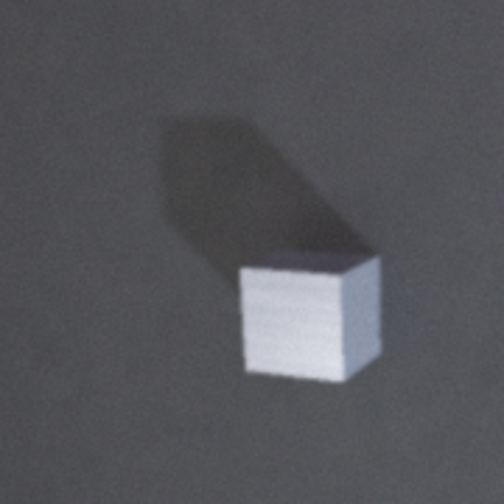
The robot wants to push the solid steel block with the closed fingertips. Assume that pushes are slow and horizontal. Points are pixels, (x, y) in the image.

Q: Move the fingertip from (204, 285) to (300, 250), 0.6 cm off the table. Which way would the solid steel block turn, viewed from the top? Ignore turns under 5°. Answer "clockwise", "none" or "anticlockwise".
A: clockwise
